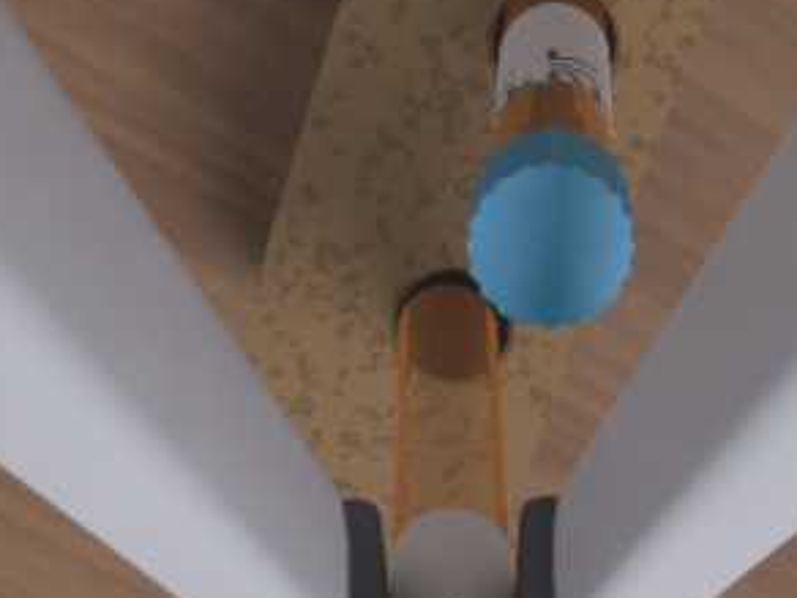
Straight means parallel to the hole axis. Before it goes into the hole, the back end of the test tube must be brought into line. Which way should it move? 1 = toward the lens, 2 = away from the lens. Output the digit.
1
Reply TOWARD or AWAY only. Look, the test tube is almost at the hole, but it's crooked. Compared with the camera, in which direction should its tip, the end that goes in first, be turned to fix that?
AWAY
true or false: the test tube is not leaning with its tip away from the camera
true
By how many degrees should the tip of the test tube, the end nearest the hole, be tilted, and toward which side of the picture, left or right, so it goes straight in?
3° to the right
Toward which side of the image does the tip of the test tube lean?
Left
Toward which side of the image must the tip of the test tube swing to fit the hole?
Right
